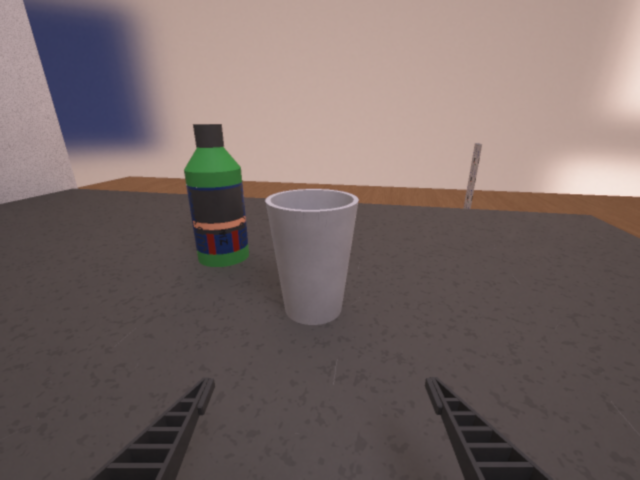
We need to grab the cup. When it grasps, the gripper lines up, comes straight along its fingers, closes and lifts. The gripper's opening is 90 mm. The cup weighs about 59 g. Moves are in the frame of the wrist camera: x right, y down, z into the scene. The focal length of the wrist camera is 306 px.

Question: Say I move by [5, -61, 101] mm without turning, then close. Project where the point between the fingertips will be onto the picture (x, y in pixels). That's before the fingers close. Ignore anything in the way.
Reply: [326, 240]

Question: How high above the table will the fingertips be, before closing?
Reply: 66 mm

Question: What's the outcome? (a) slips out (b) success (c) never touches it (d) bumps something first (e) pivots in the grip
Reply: b
